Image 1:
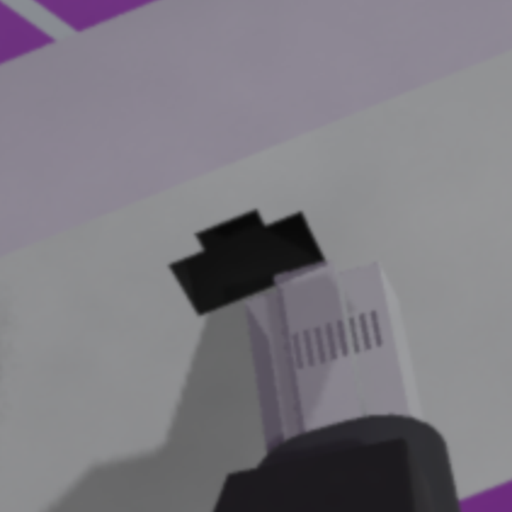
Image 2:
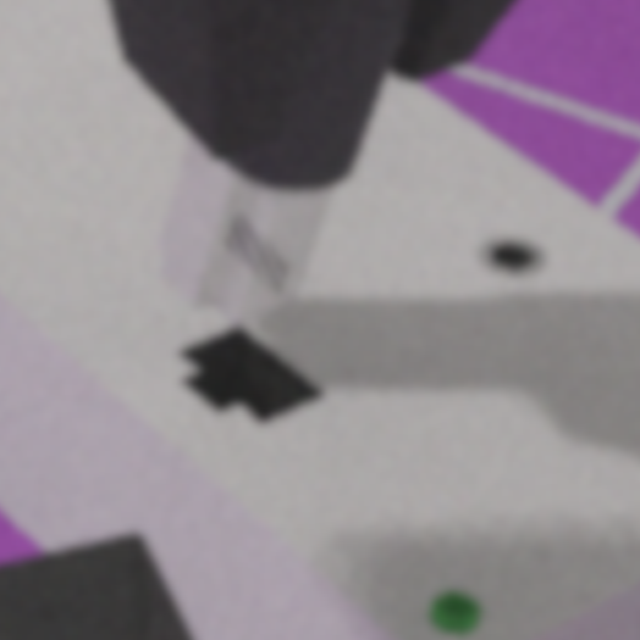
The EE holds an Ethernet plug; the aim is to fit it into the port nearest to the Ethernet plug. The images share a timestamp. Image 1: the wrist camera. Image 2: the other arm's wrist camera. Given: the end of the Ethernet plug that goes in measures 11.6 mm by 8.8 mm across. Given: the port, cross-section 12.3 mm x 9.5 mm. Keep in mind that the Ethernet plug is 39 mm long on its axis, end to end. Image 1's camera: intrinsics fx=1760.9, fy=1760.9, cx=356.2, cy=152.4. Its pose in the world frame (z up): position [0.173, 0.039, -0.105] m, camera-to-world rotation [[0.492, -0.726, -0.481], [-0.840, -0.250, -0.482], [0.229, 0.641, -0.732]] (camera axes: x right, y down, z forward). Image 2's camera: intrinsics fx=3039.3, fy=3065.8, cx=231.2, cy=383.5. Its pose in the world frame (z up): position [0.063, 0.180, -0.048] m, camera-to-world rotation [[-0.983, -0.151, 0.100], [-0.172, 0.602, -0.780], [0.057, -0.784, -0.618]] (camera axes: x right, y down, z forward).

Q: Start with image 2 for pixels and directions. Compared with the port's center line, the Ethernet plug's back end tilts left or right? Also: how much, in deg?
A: Right, 12°

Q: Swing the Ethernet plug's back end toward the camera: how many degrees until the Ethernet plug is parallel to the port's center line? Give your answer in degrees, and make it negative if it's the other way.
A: 1

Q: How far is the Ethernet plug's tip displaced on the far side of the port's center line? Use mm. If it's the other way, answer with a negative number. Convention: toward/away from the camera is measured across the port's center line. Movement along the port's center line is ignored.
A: 4.1

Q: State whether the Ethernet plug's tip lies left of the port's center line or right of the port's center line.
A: Left

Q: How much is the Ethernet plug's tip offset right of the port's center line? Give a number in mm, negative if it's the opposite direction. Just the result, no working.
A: -3.1
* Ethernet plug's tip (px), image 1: (322, 298)
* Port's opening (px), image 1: (249, 264)
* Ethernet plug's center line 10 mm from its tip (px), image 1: (340, 402)
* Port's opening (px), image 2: (251, 373)
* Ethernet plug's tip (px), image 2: (222, 282)
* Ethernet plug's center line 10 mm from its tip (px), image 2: (252, 189)
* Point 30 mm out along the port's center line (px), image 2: (273, 81)
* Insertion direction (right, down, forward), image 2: [-0.06, 0.78, 0.62]
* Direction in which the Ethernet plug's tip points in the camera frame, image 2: [-0.26, 0.76, 0.59]
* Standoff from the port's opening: 6.6 mm
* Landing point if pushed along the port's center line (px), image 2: (218, 342)
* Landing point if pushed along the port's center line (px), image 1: (305, 245)
